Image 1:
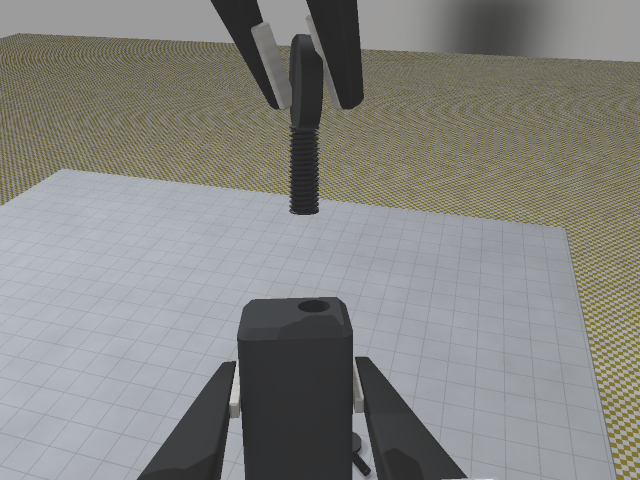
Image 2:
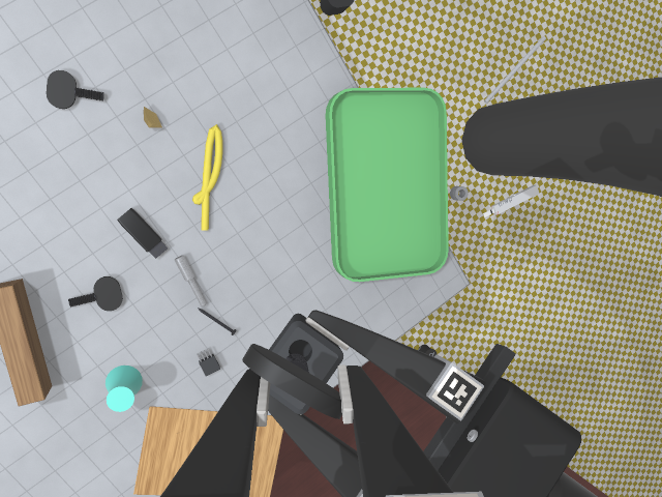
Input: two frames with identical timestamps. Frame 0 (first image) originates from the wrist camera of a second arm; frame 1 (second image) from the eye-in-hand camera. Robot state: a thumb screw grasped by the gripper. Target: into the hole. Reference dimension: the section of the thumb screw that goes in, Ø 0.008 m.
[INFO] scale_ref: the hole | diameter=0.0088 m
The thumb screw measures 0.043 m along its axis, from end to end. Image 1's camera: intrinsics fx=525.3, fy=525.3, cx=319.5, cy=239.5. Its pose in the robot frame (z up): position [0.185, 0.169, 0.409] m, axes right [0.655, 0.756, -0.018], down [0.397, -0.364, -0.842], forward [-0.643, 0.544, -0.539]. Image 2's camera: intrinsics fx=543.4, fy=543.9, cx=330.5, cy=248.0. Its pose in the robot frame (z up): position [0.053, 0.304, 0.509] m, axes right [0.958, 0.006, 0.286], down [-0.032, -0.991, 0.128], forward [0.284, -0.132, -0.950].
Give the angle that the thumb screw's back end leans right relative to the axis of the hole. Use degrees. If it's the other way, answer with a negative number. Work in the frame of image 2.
+0.7
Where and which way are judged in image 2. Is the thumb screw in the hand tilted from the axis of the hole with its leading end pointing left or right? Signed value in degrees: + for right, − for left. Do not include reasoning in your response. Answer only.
-0.7
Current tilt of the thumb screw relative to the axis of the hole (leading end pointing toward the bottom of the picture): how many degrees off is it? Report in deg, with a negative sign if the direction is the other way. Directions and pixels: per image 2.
+1.0
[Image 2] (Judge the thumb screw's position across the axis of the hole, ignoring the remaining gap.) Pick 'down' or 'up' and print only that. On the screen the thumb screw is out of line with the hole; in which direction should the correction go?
up
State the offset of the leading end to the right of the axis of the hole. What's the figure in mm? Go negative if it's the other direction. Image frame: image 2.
-2
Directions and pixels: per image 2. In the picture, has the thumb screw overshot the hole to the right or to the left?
It has overshot to the left.
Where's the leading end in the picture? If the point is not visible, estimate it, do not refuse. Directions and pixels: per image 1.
(304, 212)
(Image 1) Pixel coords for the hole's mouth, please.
(314, 306)
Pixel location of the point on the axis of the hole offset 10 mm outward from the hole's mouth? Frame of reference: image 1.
(313, 271)
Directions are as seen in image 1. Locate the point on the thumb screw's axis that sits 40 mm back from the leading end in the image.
(304, 48)
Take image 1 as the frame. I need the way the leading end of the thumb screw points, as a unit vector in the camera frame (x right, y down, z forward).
[-0.01, 0.97, 0.26]
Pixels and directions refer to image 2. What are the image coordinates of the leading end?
(295, 365)
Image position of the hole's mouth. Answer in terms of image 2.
(300, 351)
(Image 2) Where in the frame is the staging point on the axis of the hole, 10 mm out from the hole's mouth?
(300, 354)
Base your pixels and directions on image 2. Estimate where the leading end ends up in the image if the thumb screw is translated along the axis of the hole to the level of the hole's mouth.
(295, 355)
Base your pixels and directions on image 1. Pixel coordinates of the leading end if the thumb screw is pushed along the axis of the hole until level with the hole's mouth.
(305, 305)
